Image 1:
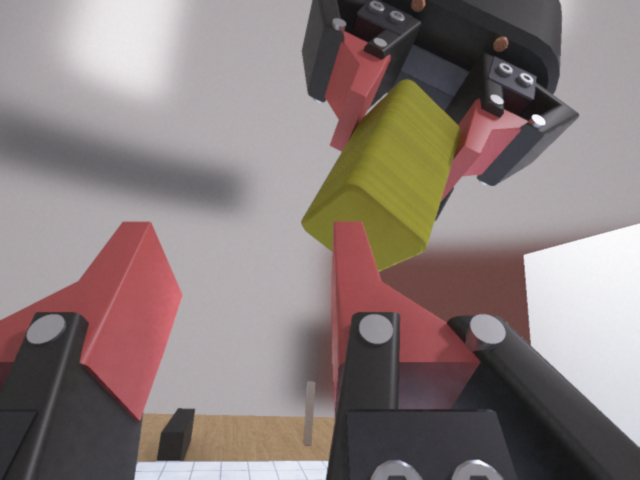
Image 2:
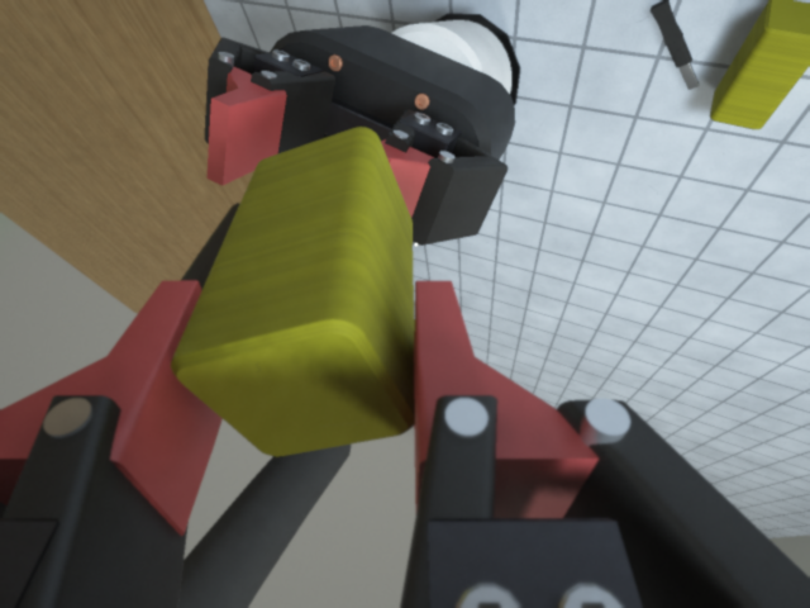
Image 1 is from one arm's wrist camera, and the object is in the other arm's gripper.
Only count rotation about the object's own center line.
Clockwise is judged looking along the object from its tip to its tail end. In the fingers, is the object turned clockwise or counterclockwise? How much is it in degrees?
Clockwise, 19°
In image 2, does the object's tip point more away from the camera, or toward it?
Away
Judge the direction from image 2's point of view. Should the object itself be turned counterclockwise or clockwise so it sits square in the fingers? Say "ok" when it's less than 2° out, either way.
Clockwise
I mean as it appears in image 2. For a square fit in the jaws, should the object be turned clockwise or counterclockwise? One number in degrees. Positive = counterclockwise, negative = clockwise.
-19
